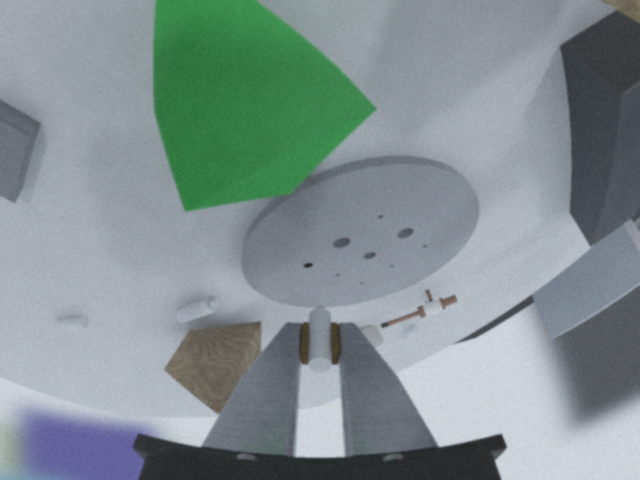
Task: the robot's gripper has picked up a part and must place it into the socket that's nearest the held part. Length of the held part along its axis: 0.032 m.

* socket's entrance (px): (308, 265)
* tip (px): (320, 309)
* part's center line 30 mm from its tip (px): (320, 360)
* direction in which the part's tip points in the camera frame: [0.00, -0.43, 0.90]
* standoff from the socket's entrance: 21.1 mm
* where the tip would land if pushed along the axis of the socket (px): (311, 267)
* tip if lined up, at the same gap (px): (316, 307)
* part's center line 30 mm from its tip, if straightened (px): (333, 376)

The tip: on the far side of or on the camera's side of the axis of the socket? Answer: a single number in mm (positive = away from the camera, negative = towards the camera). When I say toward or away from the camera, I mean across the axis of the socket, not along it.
2.9

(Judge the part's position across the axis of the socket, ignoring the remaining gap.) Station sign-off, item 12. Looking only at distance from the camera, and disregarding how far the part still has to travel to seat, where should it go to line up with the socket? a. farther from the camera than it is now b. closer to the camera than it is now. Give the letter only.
b

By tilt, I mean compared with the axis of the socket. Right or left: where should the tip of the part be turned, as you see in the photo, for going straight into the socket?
left

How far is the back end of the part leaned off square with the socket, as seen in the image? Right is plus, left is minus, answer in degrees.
-7°

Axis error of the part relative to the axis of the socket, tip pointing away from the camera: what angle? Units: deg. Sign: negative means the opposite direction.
31
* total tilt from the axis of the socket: 32 degrees
